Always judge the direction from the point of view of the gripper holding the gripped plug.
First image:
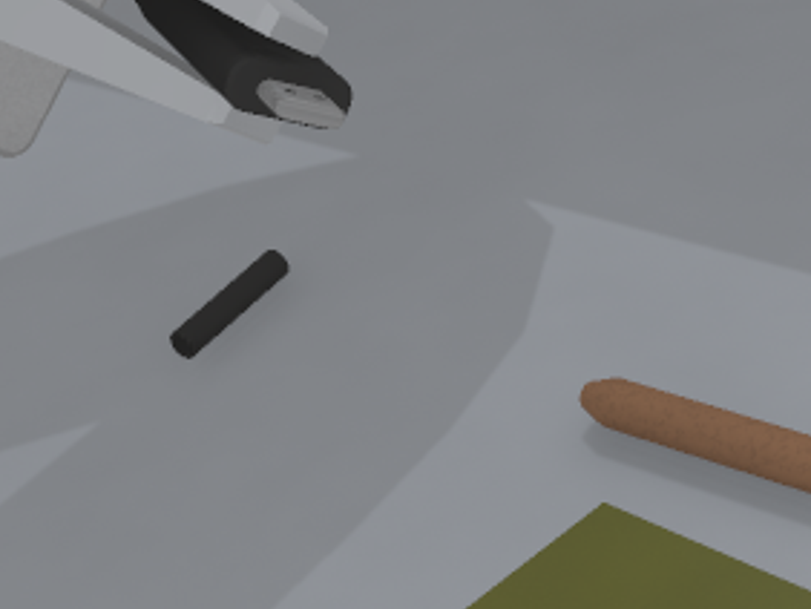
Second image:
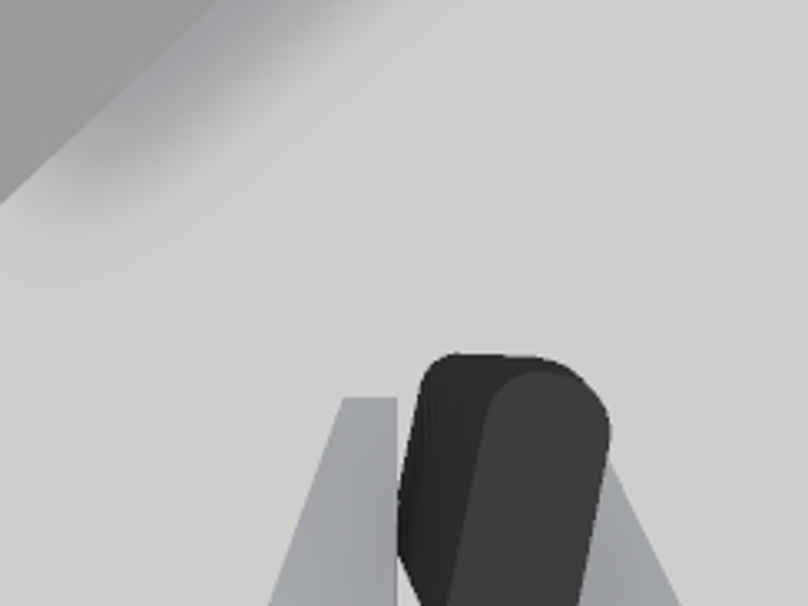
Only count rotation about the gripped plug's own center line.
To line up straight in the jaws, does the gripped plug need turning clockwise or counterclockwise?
counterclockwise

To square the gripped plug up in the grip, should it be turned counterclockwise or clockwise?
counterclockwise
